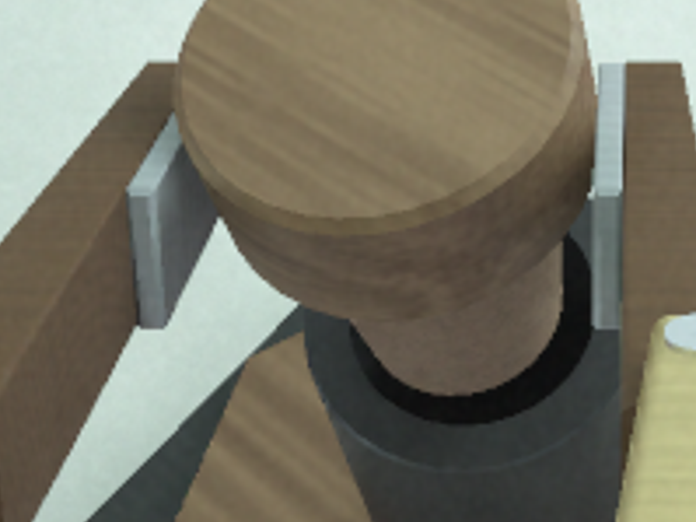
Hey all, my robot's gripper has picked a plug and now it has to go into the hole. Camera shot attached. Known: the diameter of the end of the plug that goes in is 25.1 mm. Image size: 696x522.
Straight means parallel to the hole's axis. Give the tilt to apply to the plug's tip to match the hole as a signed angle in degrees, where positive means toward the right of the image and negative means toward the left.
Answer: -3°

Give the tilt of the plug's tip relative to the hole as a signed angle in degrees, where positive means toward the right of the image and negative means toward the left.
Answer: +3°

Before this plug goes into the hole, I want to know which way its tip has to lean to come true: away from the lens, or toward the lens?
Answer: Away from the lens

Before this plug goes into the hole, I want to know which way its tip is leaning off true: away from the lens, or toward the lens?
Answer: Toward the lens

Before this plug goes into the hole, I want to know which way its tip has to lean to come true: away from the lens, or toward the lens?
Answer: Away from the lens

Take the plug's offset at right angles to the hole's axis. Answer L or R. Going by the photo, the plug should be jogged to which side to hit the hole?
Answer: R

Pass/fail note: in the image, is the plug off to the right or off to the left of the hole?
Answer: Off to the left

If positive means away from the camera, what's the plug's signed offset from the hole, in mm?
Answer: -1 mm

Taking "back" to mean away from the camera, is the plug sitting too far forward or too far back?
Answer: too far forward
